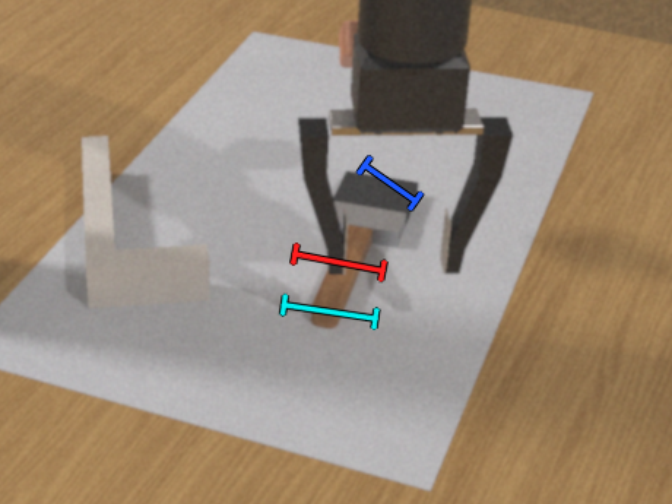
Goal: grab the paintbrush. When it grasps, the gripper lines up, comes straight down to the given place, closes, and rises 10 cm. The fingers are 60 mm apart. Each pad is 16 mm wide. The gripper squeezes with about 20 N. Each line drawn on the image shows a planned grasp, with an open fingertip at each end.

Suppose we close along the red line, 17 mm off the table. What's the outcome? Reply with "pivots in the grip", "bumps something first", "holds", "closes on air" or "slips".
closes on air
